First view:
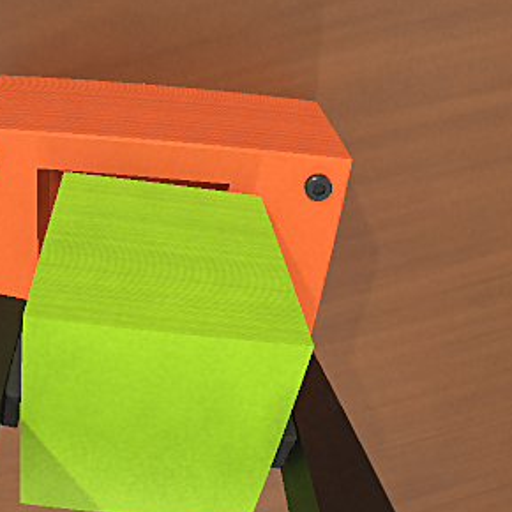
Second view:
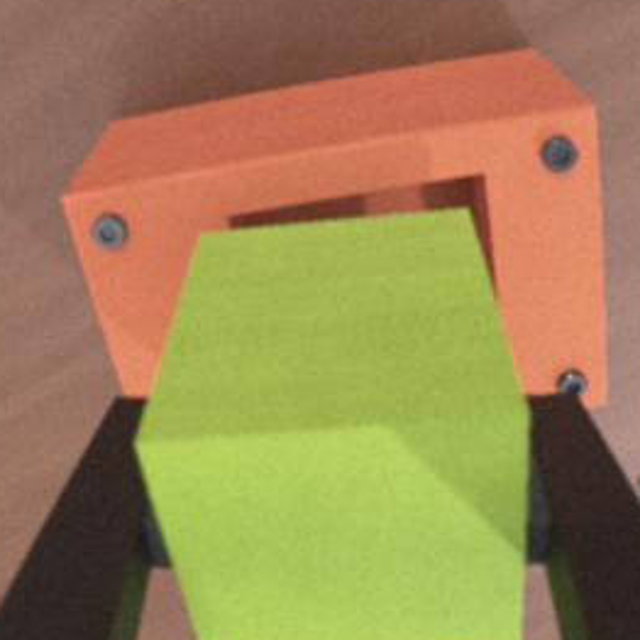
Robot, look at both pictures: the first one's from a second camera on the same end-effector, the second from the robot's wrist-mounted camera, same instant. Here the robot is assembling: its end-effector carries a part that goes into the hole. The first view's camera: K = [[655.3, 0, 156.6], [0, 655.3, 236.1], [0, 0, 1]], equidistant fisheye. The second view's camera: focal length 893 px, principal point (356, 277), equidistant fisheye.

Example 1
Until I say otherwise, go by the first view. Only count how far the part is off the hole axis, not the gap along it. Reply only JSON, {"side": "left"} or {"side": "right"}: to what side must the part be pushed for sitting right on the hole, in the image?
{"side": "left"}
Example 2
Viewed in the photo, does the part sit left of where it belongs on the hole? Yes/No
No
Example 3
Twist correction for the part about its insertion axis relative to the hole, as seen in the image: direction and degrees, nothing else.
counterclockwise 3.6°
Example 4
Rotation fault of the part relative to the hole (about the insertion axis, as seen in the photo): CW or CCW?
CW
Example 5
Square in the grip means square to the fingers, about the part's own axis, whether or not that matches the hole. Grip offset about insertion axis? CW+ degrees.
-5.4°
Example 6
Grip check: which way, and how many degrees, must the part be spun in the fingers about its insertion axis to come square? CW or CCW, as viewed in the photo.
CW 5.4°
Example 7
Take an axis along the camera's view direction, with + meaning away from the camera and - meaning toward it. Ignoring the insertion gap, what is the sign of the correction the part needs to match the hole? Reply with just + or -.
+
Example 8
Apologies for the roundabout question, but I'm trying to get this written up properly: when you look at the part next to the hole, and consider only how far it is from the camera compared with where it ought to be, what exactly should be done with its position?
Move it farther from the camera
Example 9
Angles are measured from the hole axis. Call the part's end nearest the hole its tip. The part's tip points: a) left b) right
a
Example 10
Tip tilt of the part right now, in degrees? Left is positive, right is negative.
+2.5°
